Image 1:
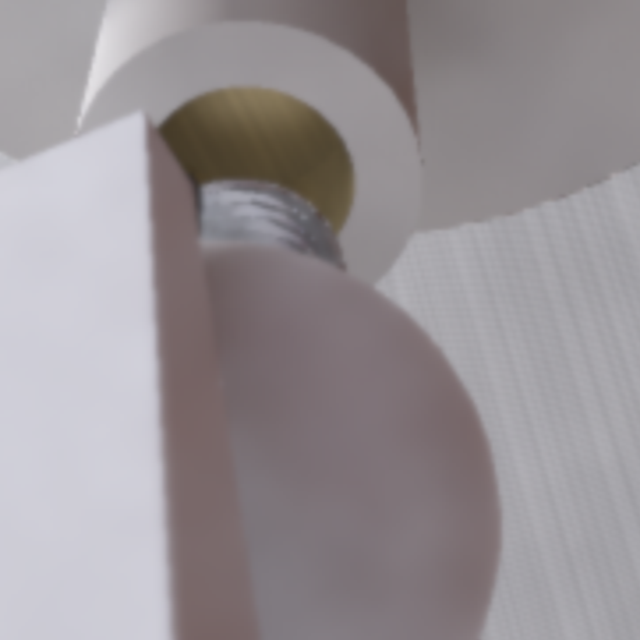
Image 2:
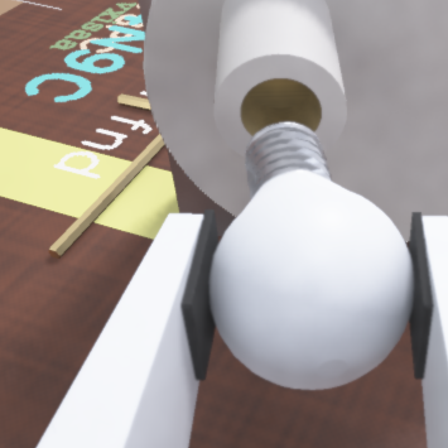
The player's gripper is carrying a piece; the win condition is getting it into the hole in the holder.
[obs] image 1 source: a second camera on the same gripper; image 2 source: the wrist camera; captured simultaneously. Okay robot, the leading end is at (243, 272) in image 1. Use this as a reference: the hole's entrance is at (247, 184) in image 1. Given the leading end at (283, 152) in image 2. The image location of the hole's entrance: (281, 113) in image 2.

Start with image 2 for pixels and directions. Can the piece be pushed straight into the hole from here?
No. Swing the piece's tail end 6° left and 2° closer to the camera, pivoting on its leading end. Then slide it straight in.
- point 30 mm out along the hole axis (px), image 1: (231, 428)
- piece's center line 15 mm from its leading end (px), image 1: (232, 377)
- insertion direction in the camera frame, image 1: [-0.04, -0.55, 0.84]
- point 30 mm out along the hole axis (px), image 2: (287, 218)
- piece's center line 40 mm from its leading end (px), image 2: (324, 333)
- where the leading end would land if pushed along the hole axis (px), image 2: (281, 114)
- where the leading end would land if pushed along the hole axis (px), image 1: (249, 183)
